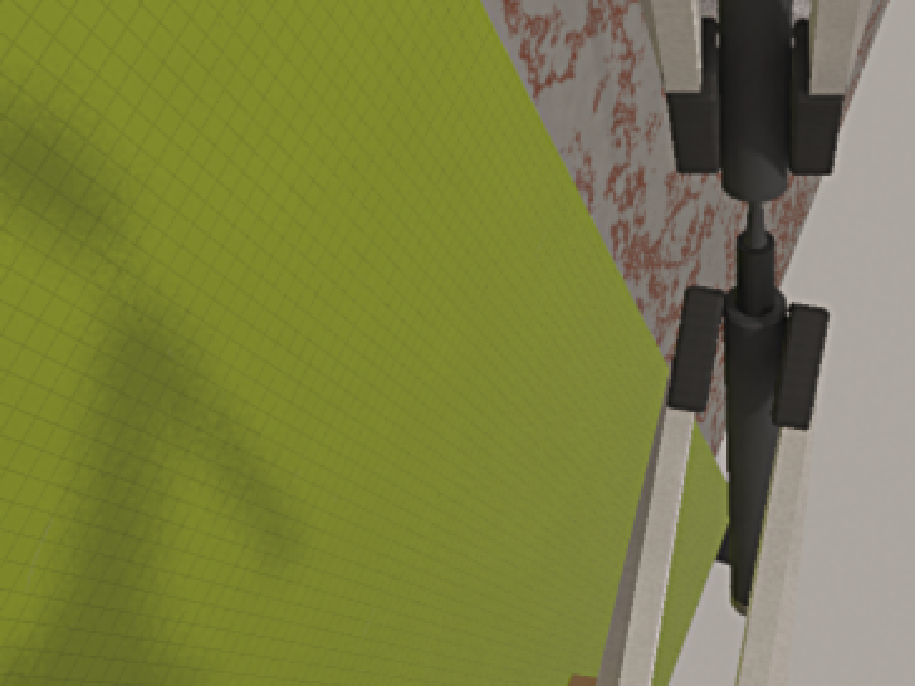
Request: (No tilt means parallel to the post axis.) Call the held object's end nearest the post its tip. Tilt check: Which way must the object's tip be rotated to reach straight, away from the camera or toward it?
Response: The tip must be rotated 10° away from the camera.
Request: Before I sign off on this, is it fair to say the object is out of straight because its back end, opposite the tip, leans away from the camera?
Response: Yes
